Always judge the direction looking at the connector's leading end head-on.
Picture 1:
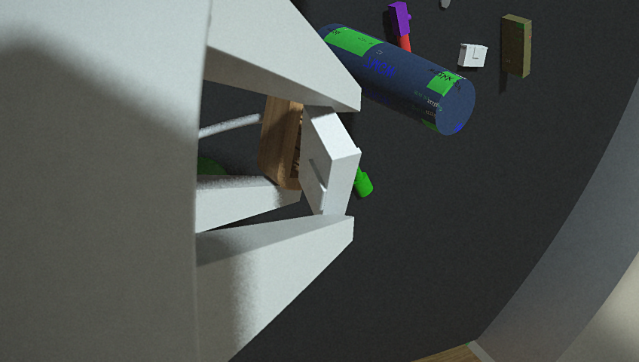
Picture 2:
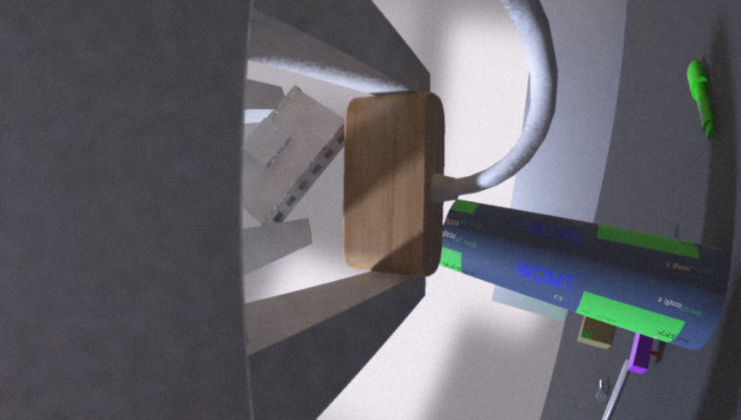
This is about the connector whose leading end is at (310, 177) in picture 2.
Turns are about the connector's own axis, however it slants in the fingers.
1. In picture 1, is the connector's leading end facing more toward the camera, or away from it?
away

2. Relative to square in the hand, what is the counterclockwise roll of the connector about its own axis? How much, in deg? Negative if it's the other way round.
-24

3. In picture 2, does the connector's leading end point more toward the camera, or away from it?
toward
